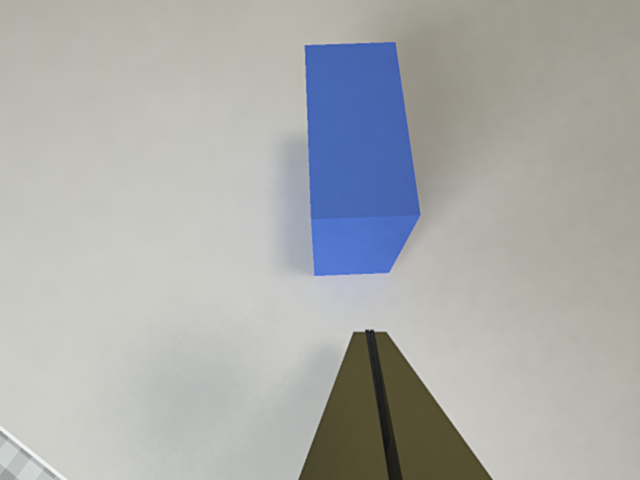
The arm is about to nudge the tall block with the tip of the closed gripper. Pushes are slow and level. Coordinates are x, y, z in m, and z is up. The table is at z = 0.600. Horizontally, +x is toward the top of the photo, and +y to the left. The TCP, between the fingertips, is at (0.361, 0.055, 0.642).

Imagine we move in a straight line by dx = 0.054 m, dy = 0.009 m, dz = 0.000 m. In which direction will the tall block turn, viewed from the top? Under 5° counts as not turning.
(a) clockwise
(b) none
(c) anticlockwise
a

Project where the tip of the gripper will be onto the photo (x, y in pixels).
(337, 194)

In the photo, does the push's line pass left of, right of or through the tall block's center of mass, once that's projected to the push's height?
Left of it
